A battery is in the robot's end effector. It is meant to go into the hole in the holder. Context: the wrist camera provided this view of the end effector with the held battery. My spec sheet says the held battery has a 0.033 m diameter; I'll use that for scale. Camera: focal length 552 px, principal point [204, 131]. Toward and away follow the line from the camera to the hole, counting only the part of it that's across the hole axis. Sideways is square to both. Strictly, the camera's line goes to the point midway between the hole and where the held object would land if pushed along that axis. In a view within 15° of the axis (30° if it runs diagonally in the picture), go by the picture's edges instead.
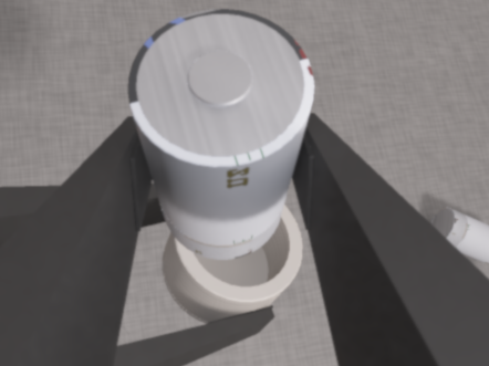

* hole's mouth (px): [239, 235]
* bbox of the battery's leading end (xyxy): [162, 146, 282, 259]
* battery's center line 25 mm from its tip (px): [221, 163]
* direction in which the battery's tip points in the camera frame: [0.03, 0.46, 0.89]
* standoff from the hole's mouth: 32.7 mm
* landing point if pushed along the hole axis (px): [197, 248]
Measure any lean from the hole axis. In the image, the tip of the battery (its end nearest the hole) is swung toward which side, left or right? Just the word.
right
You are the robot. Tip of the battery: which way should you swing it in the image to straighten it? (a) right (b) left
b
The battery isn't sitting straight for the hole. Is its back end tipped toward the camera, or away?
Toward
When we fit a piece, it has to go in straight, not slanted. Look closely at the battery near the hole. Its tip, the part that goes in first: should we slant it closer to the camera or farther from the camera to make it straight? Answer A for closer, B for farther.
A
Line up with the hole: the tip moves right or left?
right
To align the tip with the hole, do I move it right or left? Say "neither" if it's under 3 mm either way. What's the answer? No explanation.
right
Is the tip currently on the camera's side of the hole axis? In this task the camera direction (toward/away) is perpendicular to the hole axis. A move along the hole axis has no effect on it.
yes
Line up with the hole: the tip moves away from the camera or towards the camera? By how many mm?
12.0 mm away
